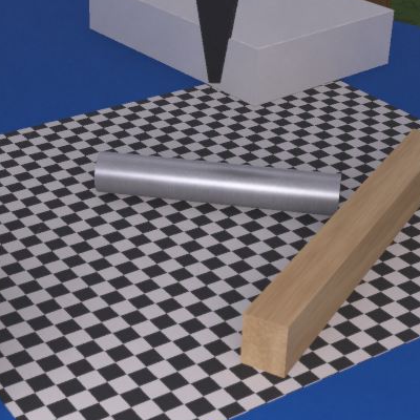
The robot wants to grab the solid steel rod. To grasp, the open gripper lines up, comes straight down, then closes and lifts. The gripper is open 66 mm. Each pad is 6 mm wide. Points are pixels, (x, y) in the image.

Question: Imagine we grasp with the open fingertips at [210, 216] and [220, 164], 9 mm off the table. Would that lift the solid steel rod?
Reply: Yes.
